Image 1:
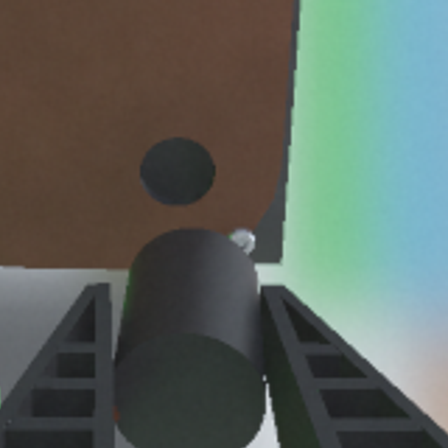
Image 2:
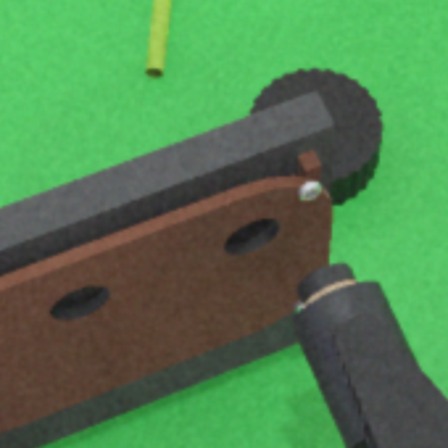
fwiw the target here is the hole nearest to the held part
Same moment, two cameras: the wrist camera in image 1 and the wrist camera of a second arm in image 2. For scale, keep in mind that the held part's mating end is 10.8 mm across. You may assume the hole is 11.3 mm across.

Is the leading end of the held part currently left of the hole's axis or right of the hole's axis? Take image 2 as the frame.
Right
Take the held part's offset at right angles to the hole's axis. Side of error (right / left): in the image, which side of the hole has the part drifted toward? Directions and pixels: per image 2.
Right
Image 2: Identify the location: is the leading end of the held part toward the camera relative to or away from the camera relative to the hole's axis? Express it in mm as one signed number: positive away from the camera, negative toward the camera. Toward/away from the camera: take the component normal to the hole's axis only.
0
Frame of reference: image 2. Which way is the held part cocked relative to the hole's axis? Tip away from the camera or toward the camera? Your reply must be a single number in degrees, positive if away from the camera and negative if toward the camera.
-5
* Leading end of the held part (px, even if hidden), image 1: [194, 265]
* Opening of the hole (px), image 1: [177, 172]
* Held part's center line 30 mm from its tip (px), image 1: [187, 394]
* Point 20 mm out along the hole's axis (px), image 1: [184, 236]
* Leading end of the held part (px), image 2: [322, 277]
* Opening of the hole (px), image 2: [252, 236]
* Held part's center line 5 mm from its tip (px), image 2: [334, 301]
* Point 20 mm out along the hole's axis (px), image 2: [296, 328]
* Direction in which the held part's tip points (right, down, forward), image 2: [-0.39, -0.87, 0.31]
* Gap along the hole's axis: 14 mm
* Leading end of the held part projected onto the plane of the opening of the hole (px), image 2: [292, 216]
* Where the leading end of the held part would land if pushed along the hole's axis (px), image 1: [189, 220]
